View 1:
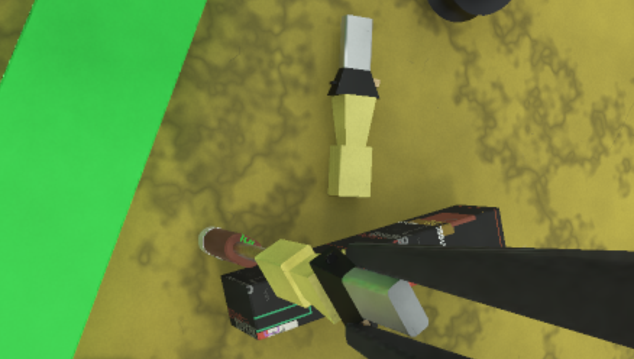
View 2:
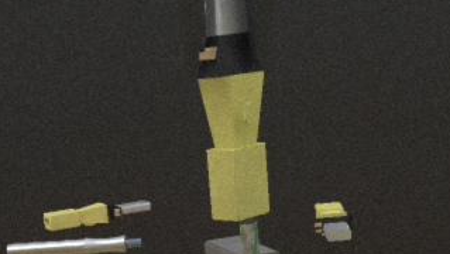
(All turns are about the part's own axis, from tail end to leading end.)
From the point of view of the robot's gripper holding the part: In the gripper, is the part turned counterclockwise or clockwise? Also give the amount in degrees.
31° counterclockwise
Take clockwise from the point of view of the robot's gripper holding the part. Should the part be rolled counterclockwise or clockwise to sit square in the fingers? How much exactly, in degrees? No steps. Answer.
31° clockwise
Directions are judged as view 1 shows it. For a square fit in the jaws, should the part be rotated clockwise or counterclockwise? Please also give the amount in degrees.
31° clockwise
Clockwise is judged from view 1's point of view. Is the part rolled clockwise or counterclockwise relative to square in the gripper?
counterclockwise
